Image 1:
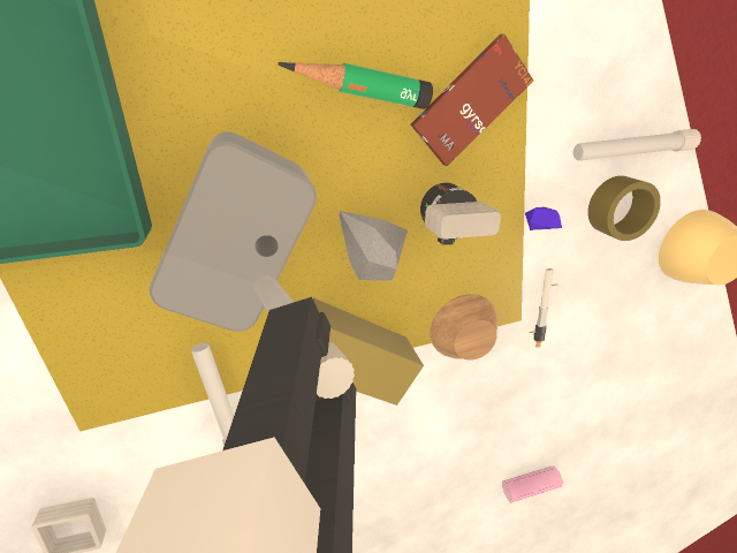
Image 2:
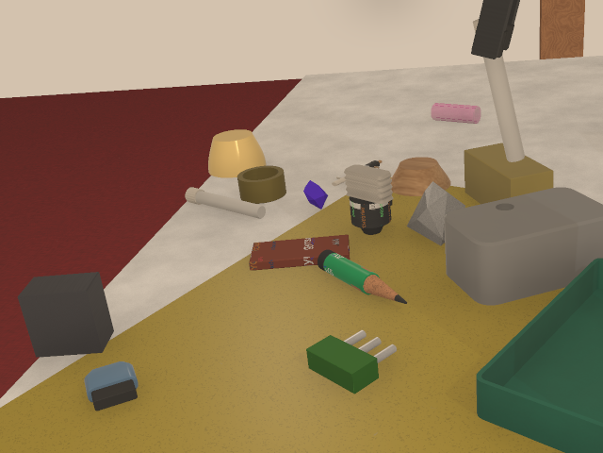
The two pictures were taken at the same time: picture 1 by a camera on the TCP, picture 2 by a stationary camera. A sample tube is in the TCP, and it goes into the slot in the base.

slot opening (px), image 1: (266, 246)
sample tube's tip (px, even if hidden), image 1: (265, 286)
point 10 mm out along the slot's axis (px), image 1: (267, 252)
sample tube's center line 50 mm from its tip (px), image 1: (294, 325)
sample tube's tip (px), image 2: (516, 159)
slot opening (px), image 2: (504, 206)
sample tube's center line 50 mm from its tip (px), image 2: (499, 85)
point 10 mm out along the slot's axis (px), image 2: (504, 192)
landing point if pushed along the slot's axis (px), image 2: (516, 203)
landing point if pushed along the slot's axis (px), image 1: (262, 262)
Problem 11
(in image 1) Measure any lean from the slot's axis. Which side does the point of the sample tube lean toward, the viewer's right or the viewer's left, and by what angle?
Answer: The viewer's left, 11°
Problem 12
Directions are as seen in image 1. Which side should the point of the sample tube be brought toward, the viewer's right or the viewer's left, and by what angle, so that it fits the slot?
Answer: The viewer's right, 11°
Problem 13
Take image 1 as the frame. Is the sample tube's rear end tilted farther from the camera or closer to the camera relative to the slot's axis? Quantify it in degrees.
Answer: closer, 4°
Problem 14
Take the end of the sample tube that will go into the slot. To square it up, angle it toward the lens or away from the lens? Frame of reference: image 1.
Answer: Toward the lens
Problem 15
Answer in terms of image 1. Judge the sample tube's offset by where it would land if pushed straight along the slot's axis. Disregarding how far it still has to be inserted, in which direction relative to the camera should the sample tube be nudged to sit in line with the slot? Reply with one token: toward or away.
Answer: toward
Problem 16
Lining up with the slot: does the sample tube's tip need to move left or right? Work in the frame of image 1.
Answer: right
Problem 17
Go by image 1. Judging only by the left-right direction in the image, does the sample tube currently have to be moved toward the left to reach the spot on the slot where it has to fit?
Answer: No
